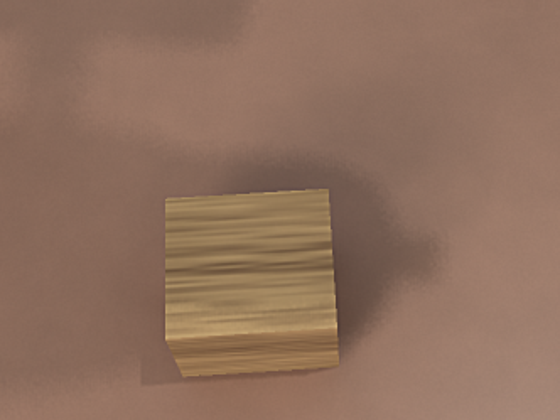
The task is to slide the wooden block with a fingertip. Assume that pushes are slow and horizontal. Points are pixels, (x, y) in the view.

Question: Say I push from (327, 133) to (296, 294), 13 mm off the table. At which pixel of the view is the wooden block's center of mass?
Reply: (254, 284)

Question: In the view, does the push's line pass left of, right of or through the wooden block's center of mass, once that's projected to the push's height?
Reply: Right of it

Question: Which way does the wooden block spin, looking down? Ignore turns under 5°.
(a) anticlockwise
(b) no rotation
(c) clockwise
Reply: c
